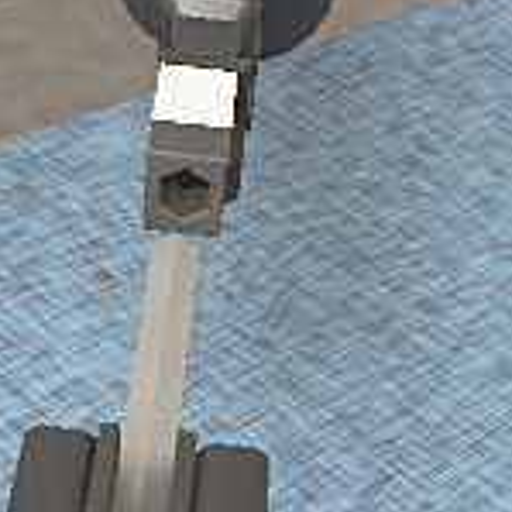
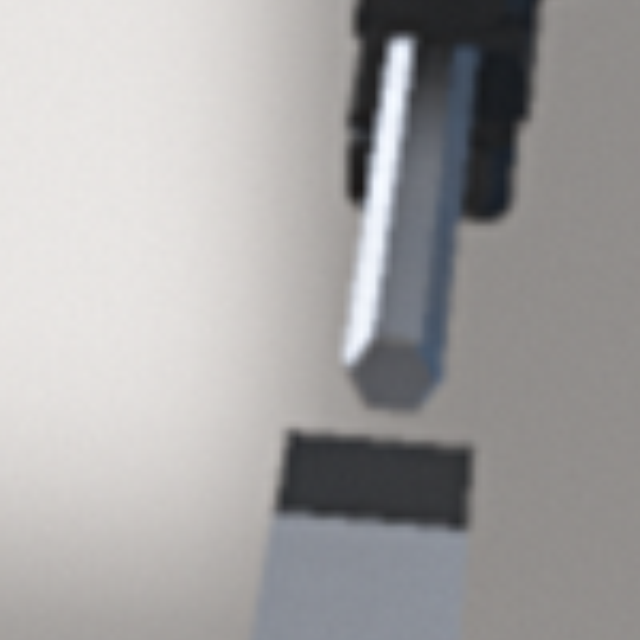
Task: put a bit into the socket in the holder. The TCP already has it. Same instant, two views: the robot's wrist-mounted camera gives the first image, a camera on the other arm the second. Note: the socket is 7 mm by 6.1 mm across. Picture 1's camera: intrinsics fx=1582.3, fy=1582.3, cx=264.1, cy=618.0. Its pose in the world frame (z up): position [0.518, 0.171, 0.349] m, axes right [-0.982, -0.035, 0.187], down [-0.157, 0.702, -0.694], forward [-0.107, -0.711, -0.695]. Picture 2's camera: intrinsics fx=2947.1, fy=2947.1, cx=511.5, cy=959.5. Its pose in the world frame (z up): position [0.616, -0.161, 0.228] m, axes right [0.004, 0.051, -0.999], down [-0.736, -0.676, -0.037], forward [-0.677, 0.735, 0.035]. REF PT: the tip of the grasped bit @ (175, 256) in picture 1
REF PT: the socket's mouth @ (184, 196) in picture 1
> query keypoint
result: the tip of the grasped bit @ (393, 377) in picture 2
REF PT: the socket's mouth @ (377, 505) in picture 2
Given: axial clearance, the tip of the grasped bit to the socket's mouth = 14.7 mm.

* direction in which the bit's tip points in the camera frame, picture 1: [0.03, -0.69, 0.72]
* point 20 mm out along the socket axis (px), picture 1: (172, 280)
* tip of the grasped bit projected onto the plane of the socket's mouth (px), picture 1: (184, 196)
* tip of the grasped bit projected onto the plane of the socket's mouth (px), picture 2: (377, 505)
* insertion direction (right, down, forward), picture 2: [-0.04, 0.68, -0.74]
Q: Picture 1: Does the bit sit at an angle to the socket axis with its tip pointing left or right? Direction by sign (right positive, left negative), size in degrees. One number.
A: 0
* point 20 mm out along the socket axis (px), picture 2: (398, 335)
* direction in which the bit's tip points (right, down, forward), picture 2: [-0.04, 0.68, -0.74]
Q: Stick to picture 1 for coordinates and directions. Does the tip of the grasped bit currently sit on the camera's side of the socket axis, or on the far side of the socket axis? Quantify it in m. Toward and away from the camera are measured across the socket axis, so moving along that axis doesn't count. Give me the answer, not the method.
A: 0.0000 m
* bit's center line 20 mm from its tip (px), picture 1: (162, 350)
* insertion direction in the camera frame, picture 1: [0.03, -0.69, 0.72]
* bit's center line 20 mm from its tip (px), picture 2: (412, 225)
